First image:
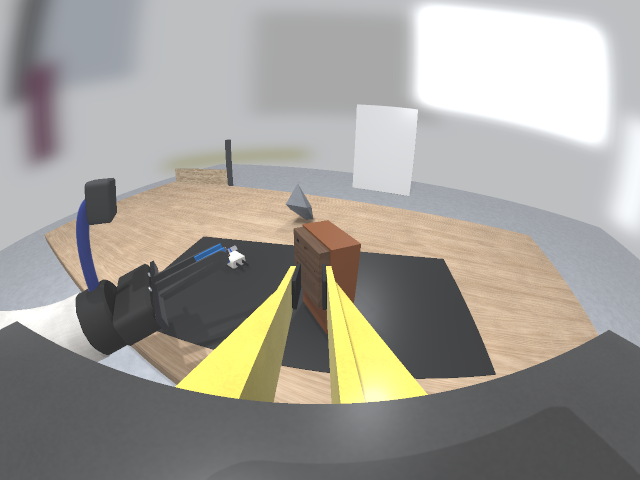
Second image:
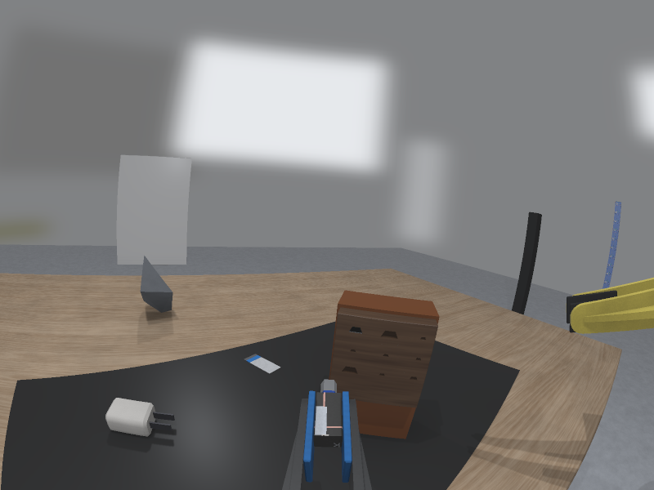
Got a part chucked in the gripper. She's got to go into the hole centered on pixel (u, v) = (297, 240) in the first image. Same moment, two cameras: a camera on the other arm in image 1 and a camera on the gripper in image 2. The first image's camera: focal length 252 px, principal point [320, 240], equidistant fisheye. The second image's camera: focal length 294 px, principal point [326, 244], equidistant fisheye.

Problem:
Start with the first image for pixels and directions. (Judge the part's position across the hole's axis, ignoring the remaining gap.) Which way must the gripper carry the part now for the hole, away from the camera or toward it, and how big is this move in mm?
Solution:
Toward the camera, 2.5 mm.

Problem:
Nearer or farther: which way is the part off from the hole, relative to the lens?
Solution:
Farther

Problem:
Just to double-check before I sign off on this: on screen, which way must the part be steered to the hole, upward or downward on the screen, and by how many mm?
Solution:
Downward, 5.5 mm

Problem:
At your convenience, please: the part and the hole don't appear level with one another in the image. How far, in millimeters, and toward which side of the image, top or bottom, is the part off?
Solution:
Toward the top, 5.5 mm

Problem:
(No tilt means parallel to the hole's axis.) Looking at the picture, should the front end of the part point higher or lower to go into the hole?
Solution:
lower

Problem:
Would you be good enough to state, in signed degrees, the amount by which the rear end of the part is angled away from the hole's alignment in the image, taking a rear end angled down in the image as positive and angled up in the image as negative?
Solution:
+16°

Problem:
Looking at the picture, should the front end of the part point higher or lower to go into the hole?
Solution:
lower

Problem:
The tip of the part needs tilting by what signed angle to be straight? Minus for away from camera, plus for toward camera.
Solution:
+5°
